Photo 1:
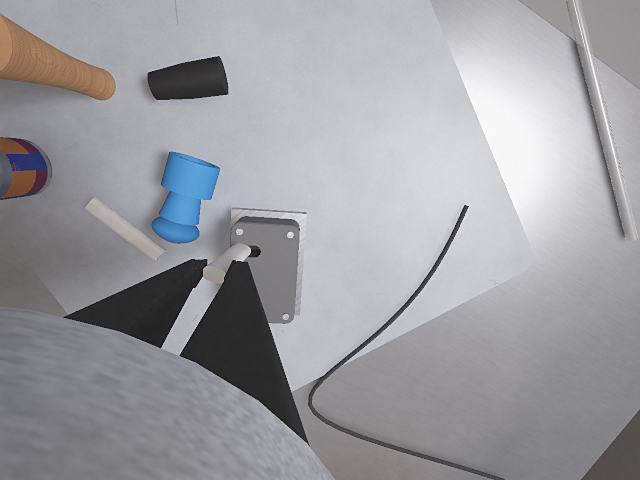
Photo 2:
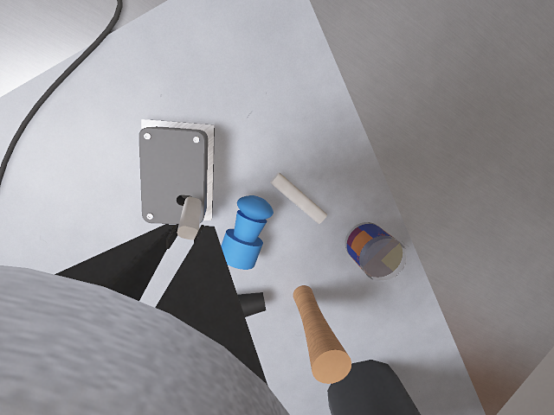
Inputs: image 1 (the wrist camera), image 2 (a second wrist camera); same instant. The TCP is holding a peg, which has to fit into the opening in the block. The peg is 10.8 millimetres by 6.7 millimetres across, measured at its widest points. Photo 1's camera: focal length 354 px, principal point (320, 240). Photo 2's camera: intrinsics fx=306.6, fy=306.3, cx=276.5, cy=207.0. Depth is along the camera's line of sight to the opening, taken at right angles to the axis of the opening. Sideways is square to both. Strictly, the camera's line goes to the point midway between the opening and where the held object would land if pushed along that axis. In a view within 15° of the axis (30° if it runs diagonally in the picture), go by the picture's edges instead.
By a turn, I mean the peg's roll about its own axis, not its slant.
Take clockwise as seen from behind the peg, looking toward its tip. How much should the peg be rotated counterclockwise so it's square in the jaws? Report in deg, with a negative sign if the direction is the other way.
15
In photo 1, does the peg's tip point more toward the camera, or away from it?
away
